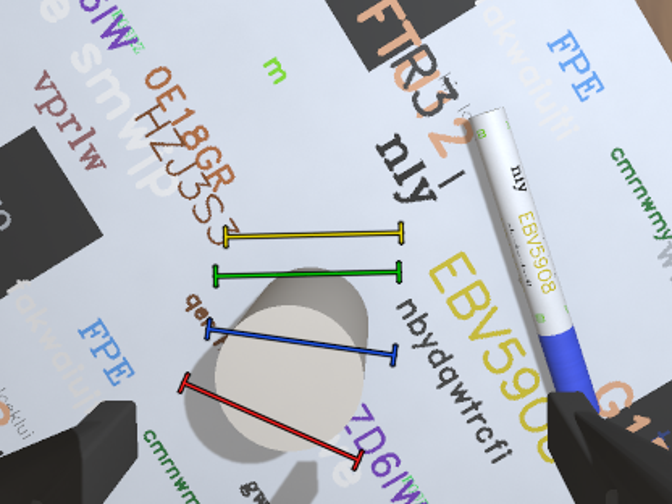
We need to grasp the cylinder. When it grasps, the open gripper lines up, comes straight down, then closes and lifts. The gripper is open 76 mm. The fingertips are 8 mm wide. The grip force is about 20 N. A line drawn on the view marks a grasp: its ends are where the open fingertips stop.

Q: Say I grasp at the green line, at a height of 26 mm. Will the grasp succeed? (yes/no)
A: no
